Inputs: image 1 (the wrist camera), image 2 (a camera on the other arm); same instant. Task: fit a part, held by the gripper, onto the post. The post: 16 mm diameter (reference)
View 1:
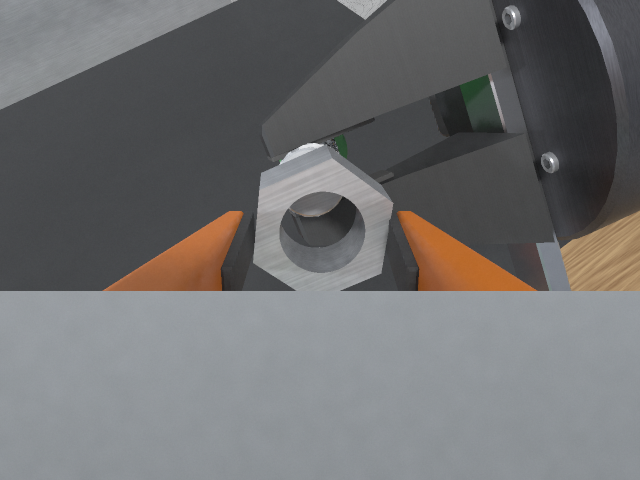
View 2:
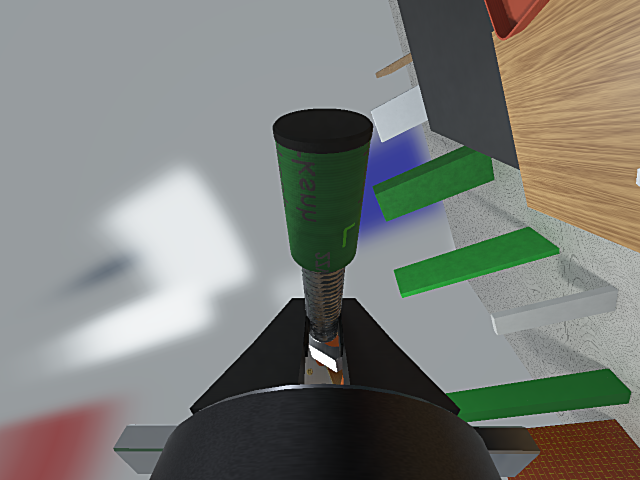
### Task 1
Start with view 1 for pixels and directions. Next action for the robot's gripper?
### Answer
Swing the part's tail end 3.9 deg to the left and 4.7 deg toward the top of the picture, pivoting on its leading end. Move the part 1.5 mm to the left and 5.6 mm toward the top of the picture. Then push it straight on.
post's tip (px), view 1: (310,183)
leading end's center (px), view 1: (317,211)
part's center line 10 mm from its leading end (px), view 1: (321,227)
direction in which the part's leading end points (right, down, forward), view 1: [-0.07, -0.35, 0.93]
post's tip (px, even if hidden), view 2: (323,327)
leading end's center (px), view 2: (335,330)
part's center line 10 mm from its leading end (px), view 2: (336,339)
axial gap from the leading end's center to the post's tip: 3.9 mm
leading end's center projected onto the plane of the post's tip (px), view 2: (335,326)
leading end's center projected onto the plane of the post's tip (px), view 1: (317,207)
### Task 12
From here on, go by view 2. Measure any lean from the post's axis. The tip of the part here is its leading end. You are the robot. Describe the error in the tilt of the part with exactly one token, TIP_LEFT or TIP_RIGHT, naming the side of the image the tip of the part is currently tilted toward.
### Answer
TIP_LEFT
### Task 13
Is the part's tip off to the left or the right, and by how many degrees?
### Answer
The left, 5.9°
